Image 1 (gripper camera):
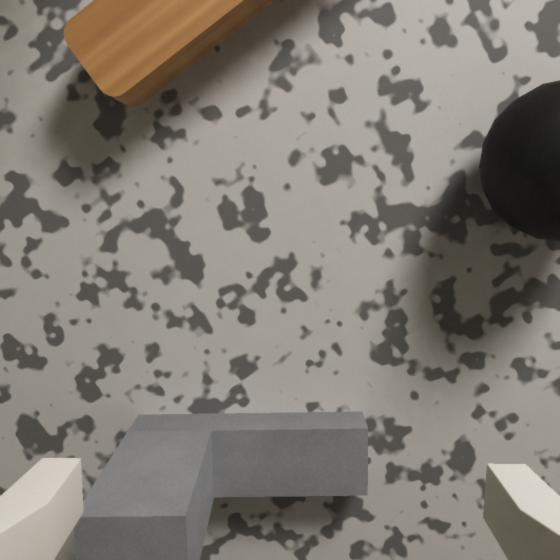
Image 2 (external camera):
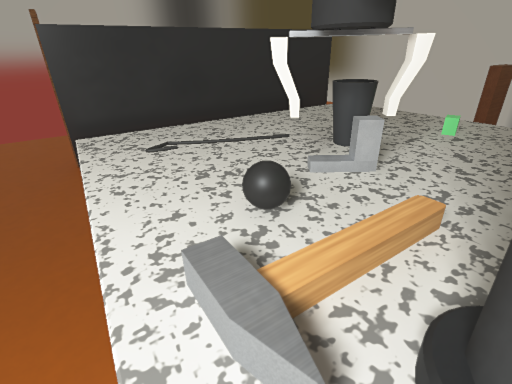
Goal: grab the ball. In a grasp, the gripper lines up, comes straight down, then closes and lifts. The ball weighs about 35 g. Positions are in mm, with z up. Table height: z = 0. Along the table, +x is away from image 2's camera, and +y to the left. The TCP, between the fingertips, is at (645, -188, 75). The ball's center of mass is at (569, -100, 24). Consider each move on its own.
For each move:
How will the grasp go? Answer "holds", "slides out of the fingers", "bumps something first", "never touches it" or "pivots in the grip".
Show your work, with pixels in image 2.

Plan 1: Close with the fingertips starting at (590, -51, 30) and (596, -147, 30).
Open fingertips: (218, 172) and (310, 168)
Their height above the table: 30 mm
Way in: clear.
The fingers overlap it by 11 mm from their tips.
They meet a corner or a slope.
That's too steep for friction to hold.
Answer: slides out of the fingers

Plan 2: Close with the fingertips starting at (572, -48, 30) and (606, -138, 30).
Open fingertips: (213, 179) and (300, 164)
Their height above the table: 30 mm
Way in: clear.
The fingers overlap it by 13 mm from their tips.
They meet a corner or a slope.
That's too steep for friction to hold.
Answer: slides out of the fingers

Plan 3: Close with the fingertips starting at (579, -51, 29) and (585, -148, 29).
Open fingertips: (217, 176) and (312, 172)
Their height above the table: 29 mm
Way in: clear.
The fingers overlap it by 18 mm from their tips.
Width at the pads: 44 mm
Once gripped, the pads press on it about 15° from head-on.
Weight: about 35 g
Center of mass: (266, 185), 12 mm horizontally from the middle of where it's gripped
The pads can hold that.
Answer: holds
